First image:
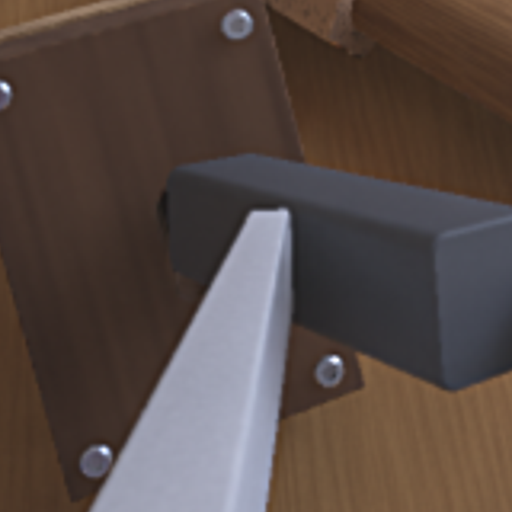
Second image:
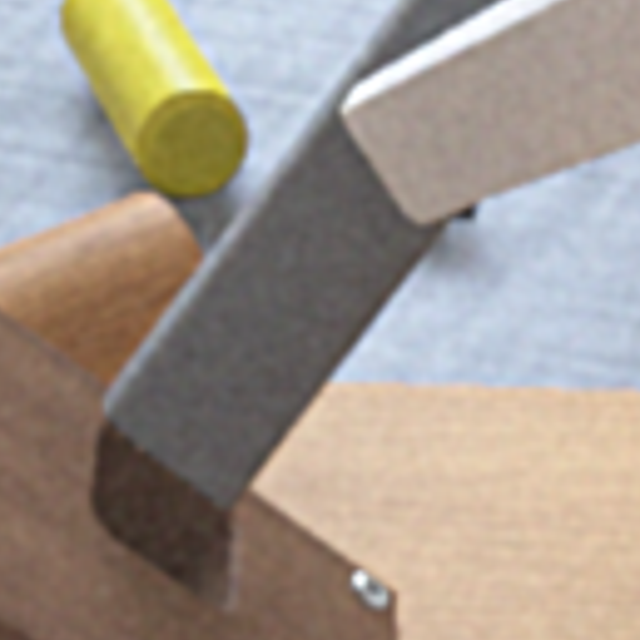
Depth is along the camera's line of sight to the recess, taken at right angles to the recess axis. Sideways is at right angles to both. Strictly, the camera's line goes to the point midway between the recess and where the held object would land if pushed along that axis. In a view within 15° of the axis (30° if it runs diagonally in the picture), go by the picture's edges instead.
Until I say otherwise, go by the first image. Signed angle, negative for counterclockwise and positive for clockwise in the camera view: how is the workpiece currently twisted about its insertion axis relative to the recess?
12.8°
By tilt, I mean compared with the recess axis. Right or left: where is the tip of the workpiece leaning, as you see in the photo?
left
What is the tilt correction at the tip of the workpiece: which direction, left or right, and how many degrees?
Right, 21.8°
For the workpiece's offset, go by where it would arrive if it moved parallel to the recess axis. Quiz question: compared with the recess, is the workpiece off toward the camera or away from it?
Toward it
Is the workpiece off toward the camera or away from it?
toward
